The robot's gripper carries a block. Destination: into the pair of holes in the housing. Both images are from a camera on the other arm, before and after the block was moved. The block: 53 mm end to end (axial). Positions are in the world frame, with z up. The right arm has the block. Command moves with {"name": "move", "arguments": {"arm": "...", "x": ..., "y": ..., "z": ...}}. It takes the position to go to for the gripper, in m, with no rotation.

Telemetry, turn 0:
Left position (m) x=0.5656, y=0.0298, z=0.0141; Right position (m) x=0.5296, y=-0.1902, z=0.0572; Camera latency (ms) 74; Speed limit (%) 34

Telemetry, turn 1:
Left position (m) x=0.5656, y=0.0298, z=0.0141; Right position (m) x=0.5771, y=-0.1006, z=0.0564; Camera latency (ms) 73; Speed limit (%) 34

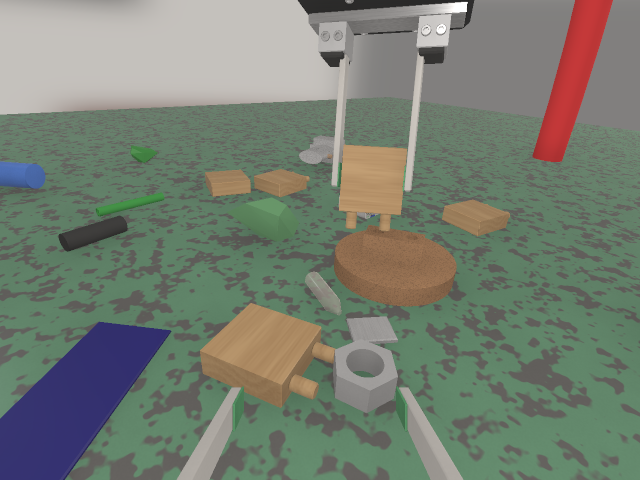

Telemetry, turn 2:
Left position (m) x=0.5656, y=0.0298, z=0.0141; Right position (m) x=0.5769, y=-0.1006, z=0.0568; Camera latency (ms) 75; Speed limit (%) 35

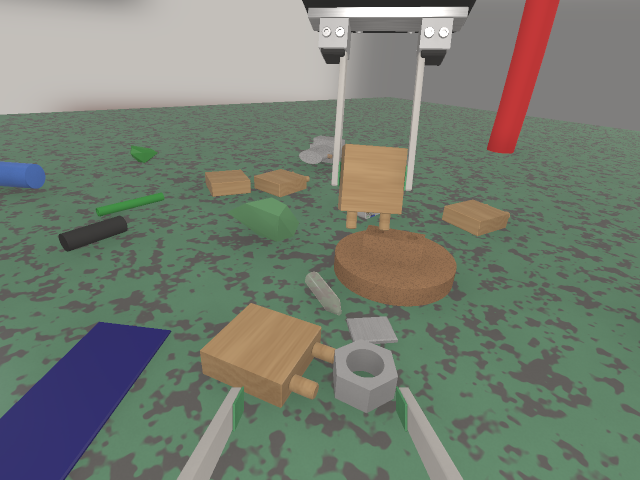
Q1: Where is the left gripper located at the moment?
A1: x=0.5656, y=0.0298, z=0.0141
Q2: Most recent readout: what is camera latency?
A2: 75 ms
